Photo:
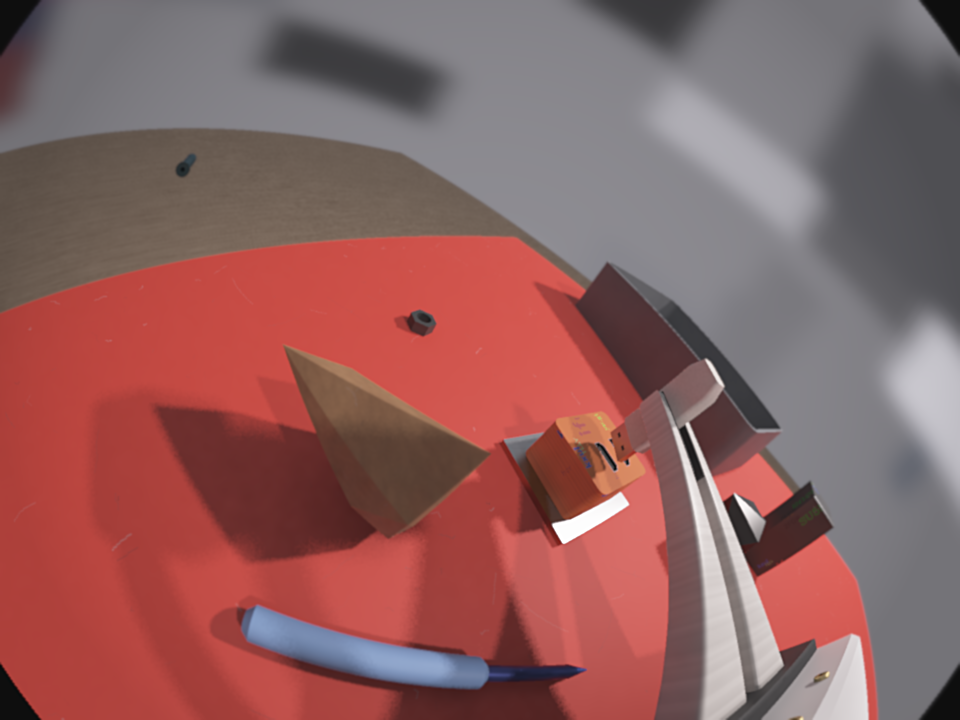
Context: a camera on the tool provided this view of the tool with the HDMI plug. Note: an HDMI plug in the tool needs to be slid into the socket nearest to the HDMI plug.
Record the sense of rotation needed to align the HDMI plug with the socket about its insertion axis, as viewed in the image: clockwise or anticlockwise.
anticlockwise

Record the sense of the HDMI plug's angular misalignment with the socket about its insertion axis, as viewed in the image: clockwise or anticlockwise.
clockwise

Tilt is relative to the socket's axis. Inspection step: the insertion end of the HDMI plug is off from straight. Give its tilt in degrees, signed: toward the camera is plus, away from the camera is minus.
-2°

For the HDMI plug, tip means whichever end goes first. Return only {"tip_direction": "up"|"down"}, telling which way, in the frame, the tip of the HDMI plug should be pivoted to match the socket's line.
{"tip_direction": "down"}
